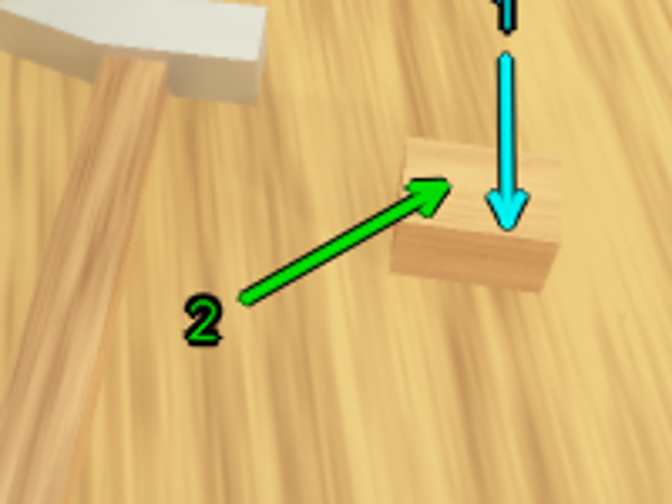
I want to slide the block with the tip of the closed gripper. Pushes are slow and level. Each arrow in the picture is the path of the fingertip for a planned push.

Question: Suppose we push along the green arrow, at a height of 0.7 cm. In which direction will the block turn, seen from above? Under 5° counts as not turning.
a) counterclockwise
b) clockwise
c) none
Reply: b

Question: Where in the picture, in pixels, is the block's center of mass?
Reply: (474, 215)

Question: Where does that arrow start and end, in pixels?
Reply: From (245, 298) to (442, 186)
